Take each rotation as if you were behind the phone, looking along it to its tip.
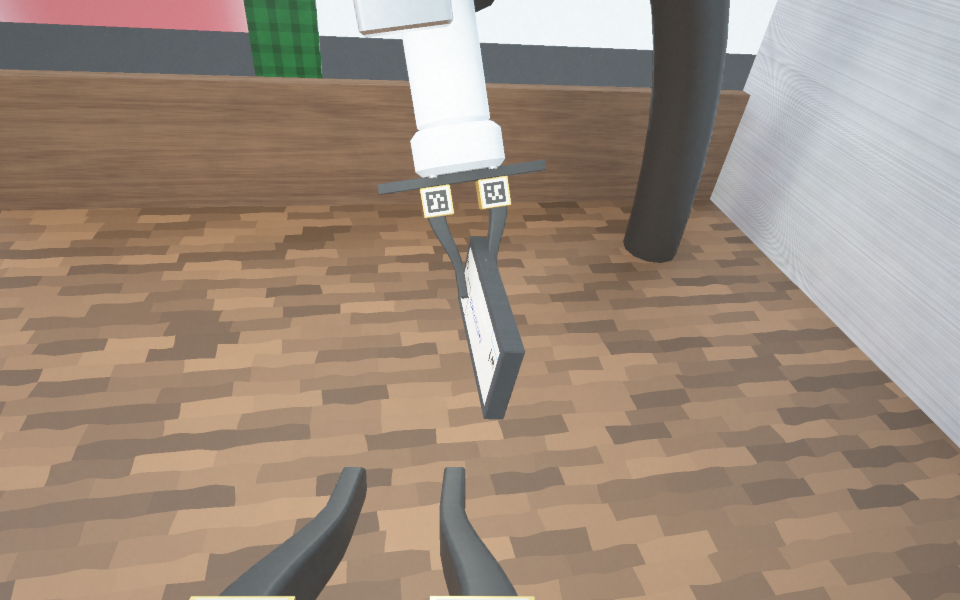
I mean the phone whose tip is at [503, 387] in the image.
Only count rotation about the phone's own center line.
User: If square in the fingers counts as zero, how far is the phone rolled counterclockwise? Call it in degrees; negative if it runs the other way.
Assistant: 17
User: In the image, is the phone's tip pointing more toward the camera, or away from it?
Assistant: toward
